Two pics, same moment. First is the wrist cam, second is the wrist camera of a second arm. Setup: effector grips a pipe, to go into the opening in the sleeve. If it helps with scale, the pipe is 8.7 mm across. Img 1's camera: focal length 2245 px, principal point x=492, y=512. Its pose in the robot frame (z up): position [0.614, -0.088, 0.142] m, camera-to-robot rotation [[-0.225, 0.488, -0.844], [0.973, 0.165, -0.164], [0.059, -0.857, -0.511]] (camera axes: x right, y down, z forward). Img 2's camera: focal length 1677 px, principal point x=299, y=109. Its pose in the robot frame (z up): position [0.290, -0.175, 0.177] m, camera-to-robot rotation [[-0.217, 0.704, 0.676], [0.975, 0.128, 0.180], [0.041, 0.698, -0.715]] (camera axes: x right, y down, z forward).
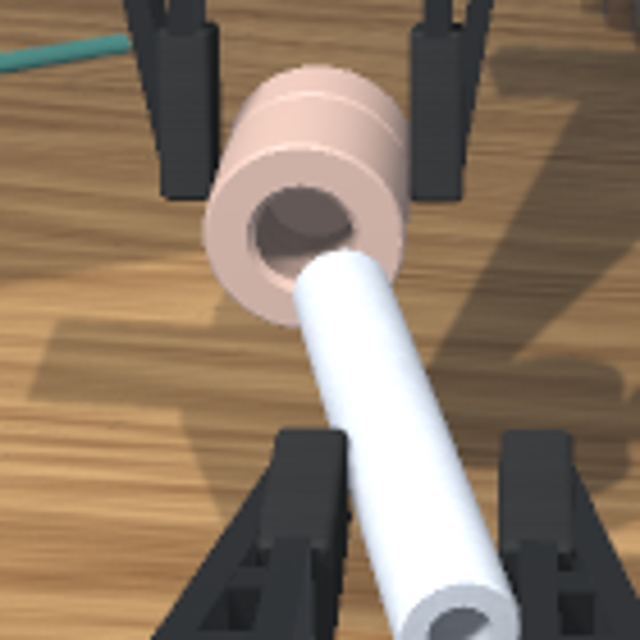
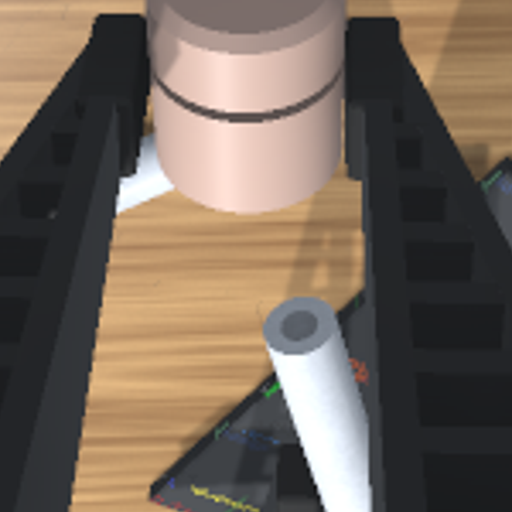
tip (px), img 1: x=342, y=295
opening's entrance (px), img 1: x=304, y=240
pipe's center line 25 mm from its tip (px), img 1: x=386, y=424
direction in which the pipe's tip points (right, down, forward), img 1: [-0.20, -0.49, 0.85]
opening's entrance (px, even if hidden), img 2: x=249, y=147
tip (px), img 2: x=299, y=325
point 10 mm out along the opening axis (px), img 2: x=250, y=209
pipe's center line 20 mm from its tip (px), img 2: x=332, y=426
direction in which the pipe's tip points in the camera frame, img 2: [-0.21, -0.71, -0.67]
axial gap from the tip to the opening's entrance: 24.0 mm
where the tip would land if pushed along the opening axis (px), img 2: x=300, y=183
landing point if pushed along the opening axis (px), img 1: x=359, y=191
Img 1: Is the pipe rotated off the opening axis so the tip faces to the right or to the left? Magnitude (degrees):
12° left
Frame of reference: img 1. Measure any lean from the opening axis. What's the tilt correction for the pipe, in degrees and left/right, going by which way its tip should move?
12° right
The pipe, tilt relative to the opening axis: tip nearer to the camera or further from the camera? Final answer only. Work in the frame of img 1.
further
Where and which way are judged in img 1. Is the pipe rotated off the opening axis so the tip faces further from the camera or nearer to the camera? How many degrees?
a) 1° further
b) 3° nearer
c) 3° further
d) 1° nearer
c
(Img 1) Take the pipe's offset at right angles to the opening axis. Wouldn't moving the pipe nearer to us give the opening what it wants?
No
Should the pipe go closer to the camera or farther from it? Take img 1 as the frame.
Farther
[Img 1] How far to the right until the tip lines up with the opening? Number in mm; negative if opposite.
-4.4
